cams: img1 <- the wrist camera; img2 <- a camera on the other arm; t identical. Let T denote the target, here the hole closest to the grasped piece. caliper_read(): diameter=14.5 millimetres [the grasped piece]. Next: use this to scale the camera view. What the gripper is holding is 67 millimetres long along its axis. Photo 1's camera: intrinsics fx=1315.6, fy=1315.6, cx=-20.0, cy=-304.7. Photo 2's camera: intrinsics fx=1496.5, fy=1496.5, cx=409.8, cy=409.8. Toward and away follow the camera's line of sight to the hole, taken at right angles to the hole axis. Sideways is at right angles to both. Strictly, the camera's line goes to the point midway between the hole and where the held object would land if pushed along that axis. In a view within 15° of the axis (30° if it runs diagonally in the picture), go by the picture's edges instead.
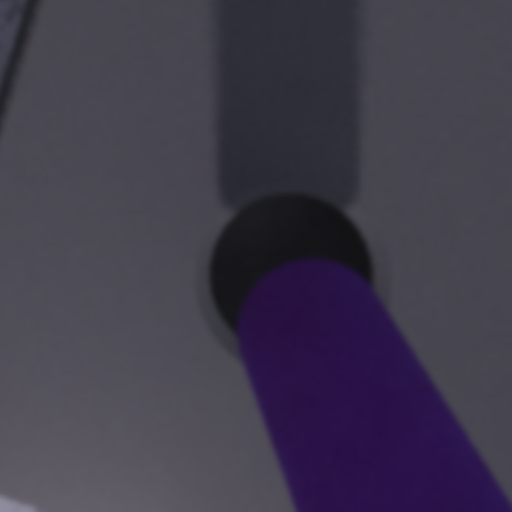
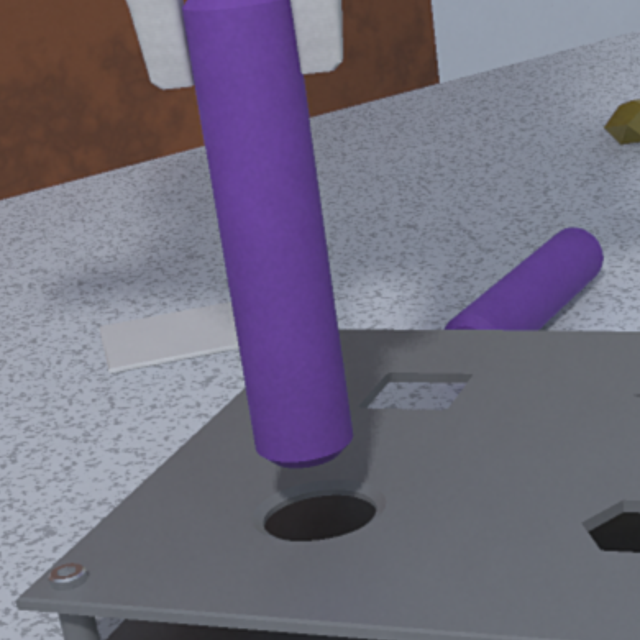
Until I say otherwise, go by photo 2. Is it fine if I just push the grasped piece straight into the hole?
Yes. It's lined up and straight, so push it straight in.

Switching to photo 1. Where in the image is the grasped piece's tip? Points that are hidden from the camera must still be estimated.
(308, 326)

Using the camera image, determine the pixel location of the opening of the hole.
(293, 279)

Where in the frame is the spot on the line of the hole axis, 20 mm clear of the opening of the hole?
(340, 372)

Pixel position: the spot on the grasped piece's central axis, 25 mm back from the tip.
(380, 471)

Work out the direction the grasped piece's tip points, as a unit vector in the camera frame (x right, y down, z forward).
[0.03, 0.03, 1.00]

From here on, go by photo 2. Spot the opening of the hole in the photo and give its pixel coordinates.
(318, 509)

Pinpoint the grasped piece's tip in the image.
(306, 453)

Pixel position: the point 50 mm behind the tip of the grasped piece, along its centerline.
(254, 116)

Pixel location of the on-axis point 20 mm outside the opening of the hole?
(300, 386)

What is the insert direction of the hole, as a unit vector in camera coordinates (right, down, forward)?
[0.11, 0.92, 0.38]

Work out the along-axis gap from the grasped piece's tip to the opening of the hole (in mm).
9.6 mm

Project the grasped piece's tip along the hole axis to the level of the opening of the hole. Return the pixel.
(315, 511)

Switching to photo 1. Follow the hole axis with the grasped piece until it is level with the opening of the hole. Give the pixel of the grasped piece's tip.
(288, 284)
